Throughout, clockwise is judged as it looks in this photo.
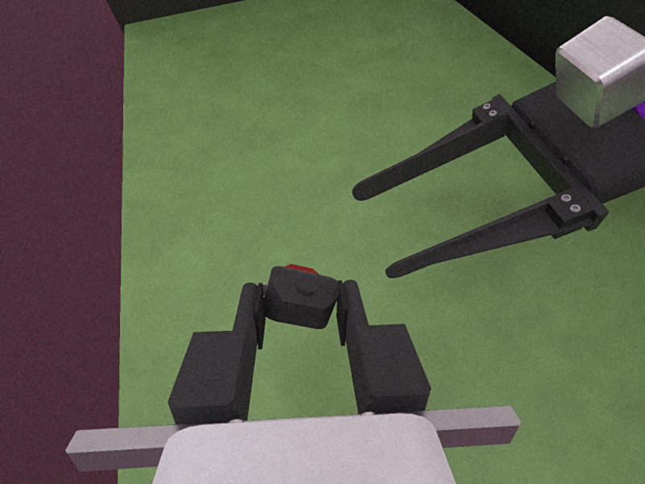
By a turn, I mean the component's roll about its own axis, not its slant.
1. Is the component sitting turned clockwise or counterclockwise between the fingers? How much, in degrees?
15.4° clockwise

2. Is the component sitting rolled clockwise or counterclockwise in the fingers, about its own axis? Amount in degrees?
15.4° clockwise
